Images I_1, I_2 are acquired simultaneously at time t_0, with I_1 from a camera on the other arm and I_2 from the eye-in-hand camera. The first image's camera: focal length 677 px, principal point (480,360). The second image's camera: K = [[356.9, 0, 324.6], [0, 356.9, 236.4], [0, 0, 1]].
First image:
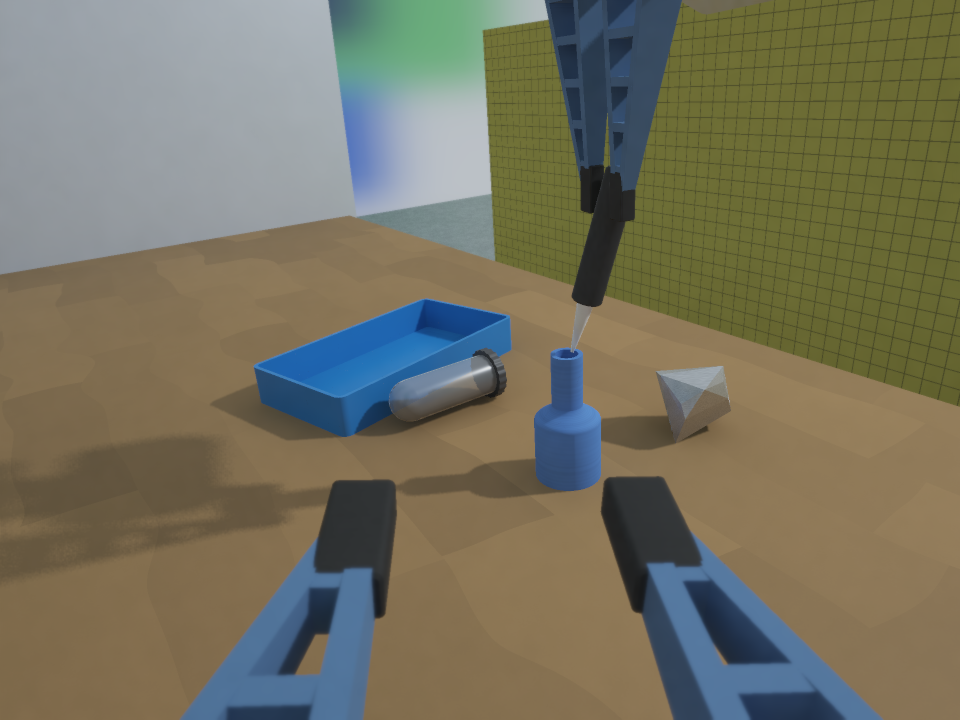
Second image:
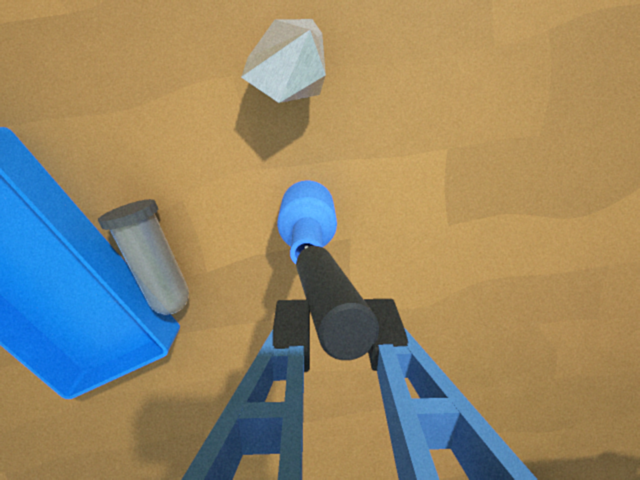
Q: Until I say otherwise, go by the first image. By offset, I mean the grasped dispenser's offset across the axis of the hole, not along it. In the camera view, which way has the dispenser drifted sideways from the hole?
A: To the right
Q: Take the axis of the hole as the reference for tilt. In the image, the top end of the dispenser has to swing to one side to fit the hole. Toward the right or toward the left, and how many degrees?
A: Toward the left, 15°
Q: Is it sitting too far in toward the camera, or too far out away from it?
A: Too far out away from it
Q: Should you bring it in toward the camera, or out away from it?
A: In toward the camera
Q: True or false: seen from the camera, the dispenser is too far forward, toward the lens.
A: False
